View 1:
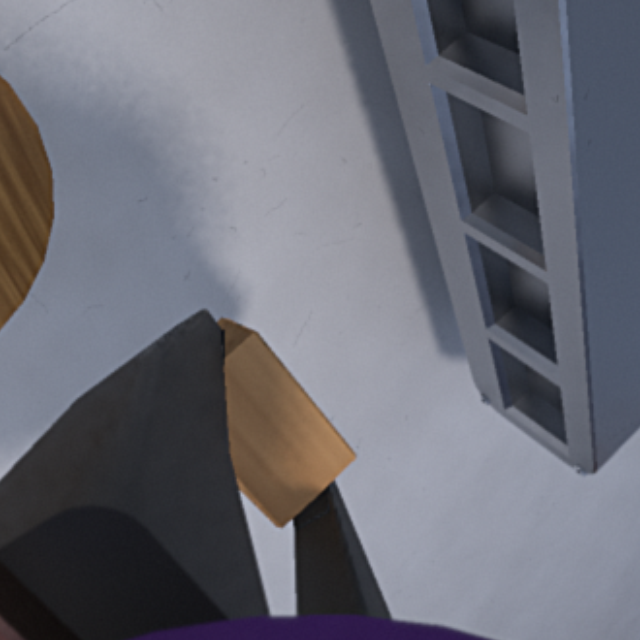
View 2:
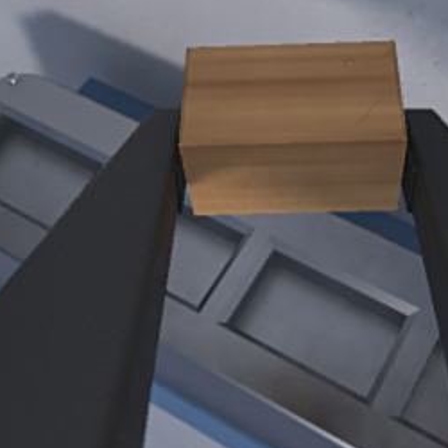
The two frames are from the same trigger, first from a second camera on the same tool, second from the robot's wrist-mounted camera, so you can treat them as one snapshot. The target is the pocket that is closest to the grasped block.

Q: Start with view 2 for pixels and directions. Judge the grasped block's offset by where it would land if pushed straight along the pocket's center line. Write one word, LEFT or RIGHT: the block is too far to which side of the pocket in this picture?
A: LEFT
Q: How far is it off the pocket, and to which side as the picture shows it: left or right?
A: 4.6 mm to the left
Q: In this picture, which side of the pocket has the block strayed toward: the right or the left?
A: It has strayed toward the left.
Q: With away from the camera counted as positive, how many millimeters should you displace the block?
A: -2.2 mm
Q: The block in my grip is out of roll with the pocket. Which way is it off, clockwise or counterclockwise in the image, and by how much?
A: Counterclockwise, by 30°.
